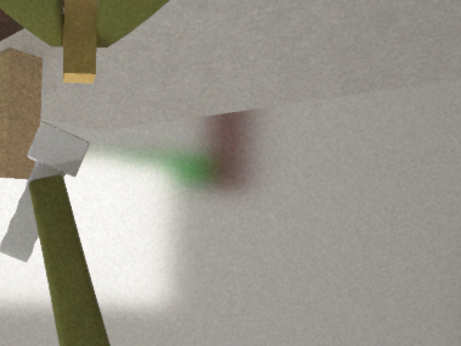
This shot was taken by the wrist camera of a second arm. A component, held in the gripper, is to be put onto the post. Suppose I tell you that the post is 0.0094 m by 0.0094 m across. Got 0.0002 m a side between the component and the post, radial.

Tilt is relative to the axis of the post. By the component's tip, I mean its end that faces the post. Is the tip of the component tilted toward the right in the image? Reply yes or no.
yes

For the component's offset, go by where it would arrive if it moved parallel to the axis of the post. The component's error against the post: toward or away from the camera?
Away

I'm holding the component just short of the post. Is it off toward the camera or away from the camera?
It's off away from the camera.

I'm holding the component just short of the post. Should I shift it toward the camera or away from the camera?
I should shift it toward the camera.

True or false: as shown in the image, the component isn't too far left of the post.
False

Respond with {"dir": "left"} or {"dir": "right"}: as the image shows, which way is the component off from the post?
{"dir": "left"}
